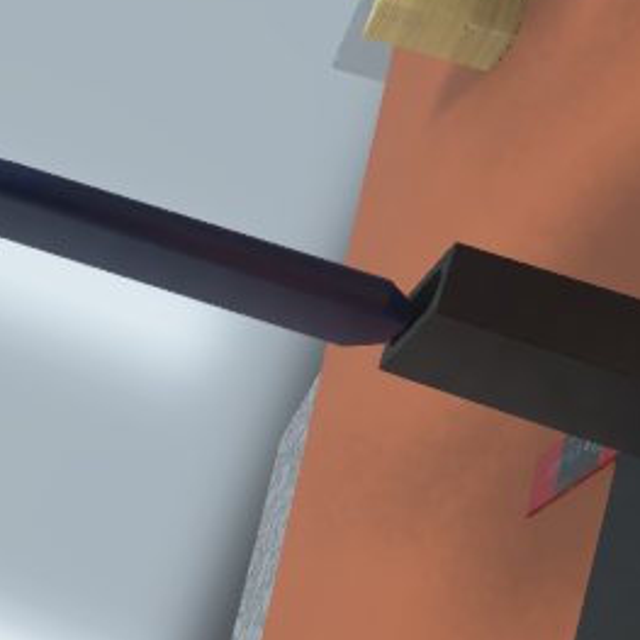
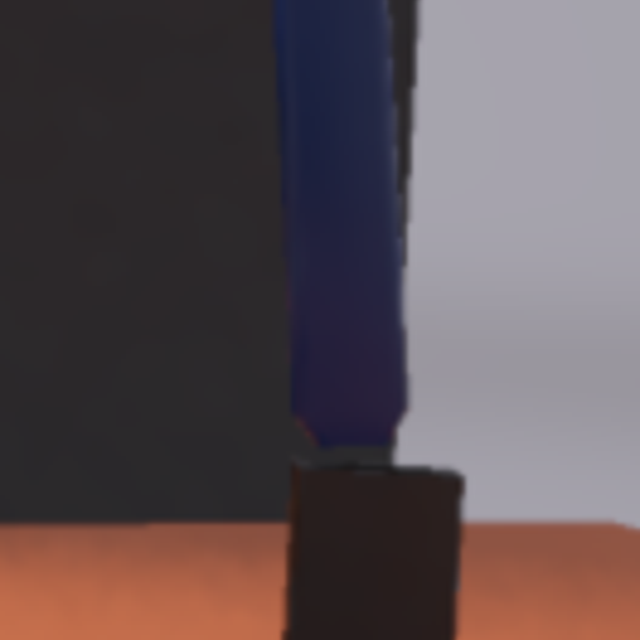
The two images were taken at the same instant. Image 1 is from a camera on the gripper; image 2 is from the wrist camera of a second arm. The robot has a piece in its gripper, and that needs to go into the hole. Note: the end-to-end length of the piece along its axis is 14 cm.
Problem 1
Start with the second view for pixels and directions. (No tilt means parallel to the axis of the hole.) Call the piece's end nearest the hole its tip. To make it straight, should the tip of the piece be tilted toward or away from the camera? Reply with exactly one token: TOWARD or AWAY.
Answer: AWAY
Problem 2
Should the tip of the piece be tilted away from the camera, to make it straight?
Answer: Yes
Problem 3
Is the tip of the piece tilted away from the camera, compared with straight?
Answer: No
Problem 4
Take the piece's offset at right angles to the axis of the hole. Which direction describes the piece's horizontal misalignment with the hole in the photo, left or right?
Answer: Left
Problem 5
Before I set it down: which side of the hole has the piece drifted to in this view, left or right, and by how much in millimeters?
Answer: Left, 3 millimeters
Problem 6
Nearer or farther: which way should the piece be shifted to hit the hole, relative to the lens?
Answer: Nearer
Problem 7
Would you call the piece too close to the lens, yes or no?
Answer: No
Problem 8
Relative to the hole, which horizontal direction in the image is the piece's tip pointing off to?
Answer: Right
